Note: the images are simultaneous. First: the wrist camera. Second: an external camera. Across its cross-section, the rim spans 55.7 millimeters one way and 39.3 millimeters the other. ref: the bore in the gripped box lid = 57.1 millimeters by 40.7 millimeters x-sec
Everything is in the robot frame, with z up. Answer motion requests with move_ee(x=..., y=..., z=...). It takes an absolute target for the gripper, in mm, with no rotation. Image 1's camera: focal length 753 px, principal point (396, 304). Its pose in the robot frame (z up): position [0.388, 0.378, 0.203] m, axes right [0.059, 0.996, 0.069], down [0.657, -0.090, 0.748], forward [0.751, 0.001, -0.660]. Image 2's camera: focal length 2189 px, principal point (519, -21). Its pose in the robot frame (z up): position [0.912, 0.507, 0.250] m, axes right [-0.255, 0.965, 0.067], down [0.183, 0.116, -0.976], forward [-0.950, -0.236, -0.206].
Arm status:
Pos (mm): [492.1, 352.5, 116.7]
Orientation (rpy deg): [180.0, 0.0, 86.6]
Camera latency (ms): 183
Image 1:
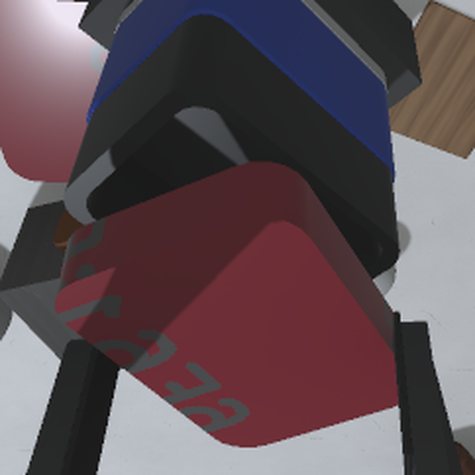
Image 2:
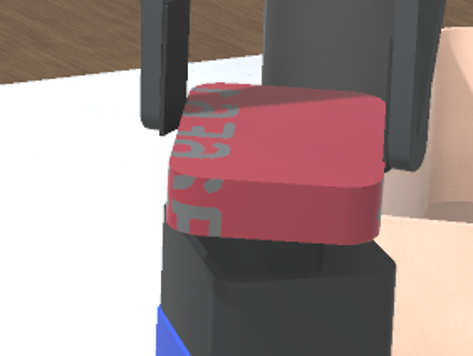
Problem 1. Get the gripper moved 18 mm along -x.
move_ee(x=474.1, y=352.5, z=116.7)
